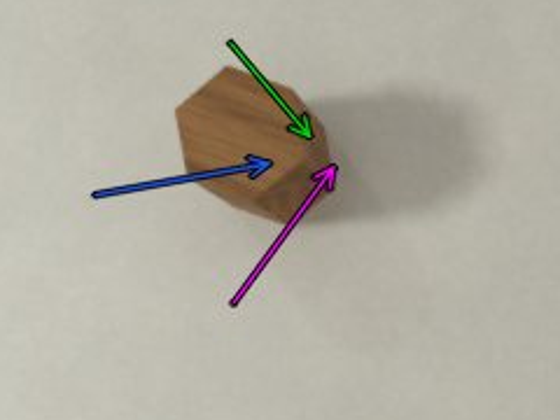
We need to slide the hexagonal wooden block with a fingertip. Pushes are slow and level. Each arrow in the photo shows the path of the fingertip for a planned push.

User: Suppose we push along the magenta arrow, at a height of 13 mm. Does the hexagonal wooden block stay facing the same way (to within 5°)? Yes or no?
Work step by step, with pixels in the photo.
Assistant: The push goes from (233, 303) to (333, 167).
In the photo, it goes mostly up.
The center of mass is at (260, 151). Projected to the push's height, it's at (267, 157).
The push's line passes right of the center of mass.
Pushing up, right of the center of mass, turns it counterclockwise.
Answer: No
